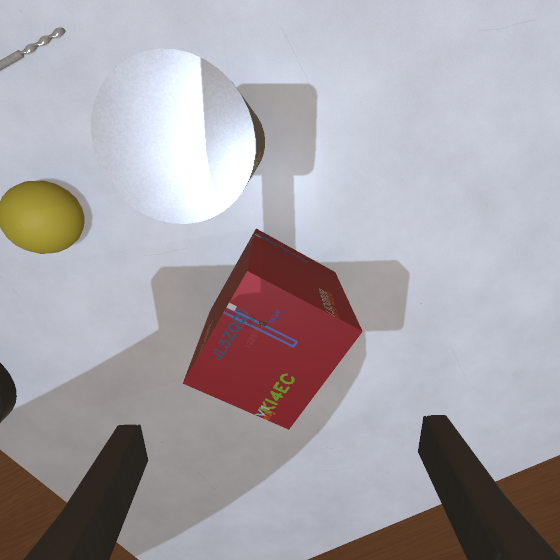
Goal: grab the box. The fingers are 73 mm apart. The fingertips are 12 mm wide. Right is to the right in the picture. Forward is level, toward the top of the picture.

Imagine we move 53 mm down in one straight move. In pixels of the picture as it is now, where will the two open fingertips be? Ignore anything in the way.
(189, 338) and (370, 333)

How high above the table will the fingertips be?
134 mm

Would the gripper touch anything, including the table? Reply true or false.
false
